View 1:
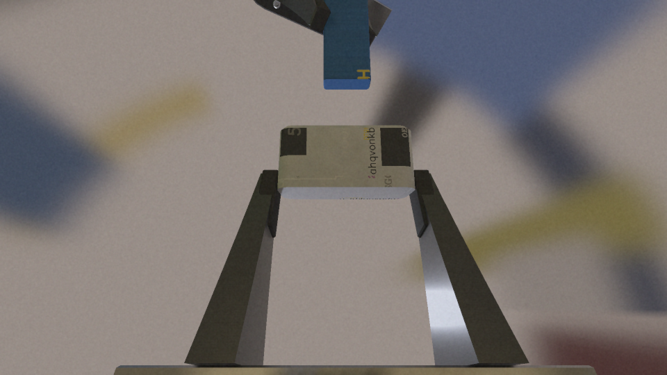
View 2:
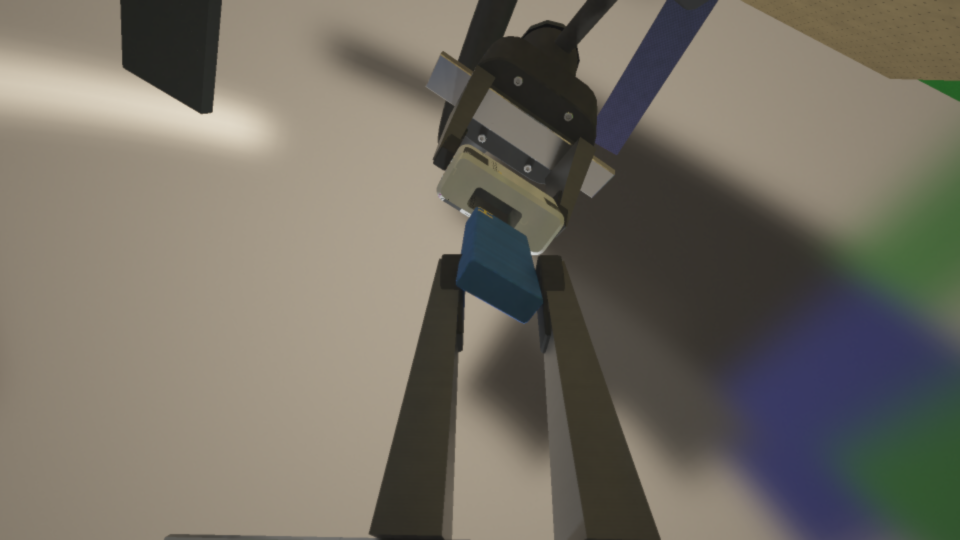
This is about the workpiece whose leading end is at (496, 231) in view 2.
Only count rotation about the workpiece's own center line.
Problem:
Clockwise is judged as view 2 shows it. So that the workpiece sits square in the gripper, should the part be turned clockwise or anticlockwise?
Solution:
anticlockwise
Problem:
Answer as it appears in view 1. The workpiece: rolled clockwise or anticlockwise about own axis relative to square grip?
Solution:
anticlockwise
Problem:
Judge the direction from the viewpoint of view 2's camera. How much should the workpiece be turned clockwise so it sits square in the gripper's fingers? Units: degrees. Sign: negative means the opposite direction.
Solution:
-32
